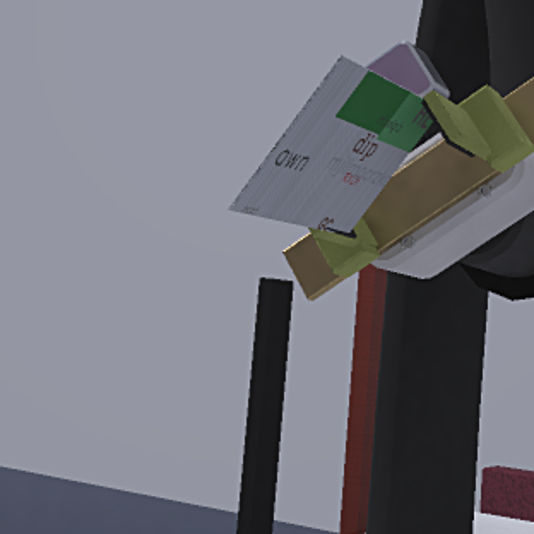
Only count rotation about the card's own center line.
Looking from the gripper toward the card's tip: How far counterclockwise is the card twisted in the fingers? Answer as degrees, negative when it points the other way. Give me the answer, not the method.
-19
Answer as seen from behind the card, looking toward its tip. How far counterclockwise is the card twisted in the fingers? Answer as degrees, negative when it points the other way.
-19
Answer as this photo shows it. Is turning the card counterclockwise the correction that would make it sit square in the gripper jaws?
No
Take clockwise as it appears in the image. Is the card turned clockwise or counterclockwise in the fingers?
Counterclockwise
